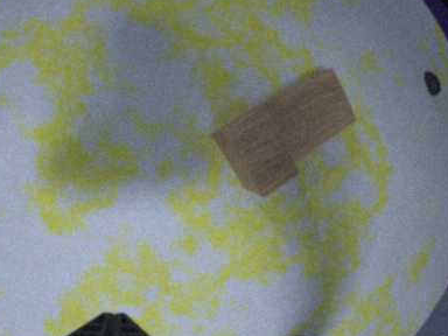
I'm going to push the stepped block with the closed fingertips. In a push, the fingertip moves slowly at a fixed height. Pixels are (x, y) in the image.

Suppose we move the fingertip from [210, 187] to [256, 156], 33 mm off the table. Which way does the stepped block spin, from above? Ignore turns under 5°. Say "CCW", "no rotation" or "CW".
no rotation
